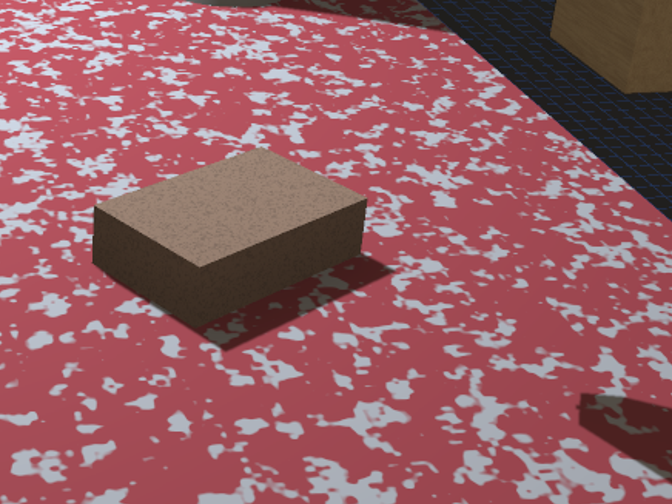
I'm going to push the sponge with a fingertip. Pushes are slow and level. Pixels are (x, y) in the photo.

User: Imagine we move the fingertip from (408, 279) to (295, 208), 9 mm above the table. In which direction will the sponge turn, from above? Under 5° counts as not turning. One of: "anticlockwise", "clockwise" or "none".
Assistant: anticlockwise
